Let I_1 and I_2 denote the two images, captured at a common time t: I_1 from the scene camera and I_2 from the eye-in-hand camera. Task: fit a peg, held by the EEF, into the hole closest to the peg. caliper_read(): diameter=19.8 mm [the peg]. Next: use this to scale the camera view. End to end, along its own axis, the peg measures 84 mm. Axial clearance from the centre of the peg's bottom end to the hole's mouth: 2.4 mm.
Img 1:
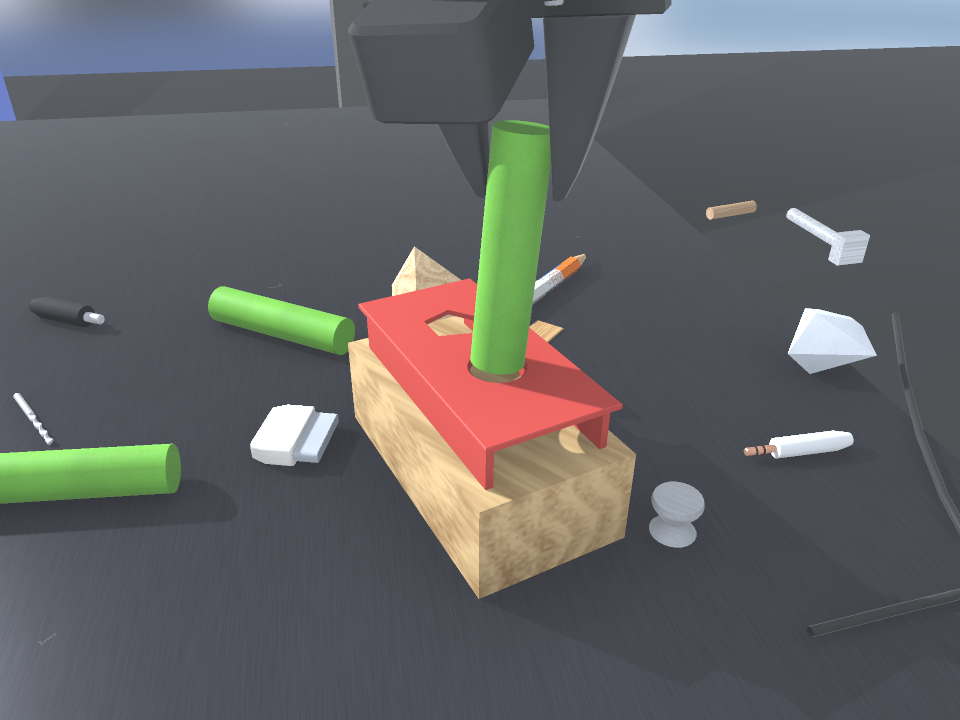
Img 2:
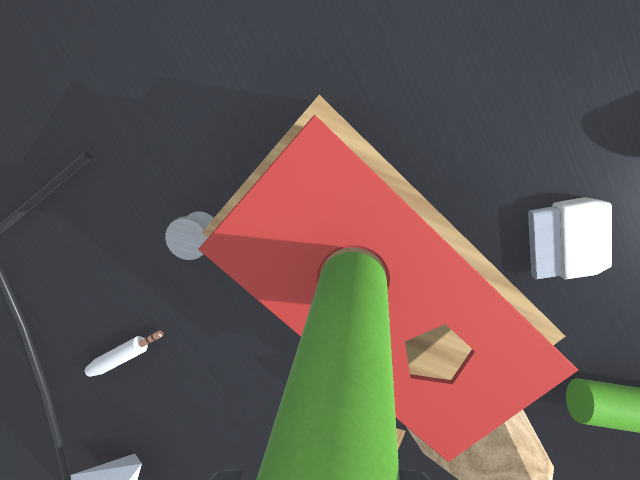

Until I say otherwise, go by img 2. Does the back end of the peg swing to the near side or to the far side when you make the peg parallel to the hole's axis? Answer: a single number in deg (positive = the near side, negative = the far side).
+4

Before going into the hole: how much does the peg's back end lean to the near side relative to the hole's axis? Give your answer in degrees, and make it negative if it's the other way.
-4

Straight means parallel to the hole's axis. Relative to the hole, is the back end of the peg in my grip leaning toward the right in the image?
No
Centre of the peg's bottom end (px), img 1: x=497, y=360
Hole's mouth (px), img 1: x=497, y=366
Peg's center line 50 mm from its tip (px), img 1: x=512, y=230
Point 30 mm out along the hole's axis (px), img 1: x=498, y=292
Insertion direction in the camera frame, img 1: [0.00, 0.85, 0.52]
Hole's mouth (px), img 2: x=352, y=280
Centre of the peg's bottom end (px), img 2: x=353, y=282
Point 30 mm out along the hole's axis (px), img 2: x=354, y=330
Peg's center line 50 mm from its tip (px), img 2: x=336, y=415
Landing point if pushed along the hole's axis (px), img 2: x=352, y=279
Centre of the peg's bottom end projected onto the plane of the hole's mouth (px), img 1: x=497, y=366
